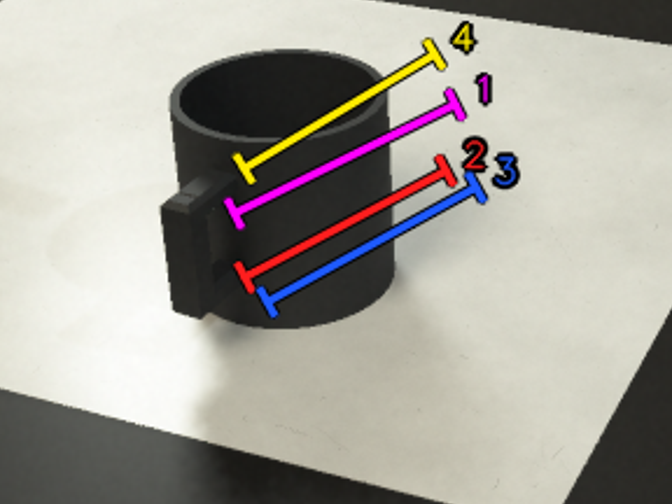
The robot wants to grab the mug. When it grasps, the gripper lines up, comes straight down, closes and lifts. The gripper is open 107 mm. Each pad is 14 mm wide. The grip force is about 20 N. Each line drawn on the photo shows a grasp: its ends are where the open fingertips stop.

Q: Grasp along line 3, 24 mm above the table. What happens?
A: A finger catches its edge, and pushes it aside.
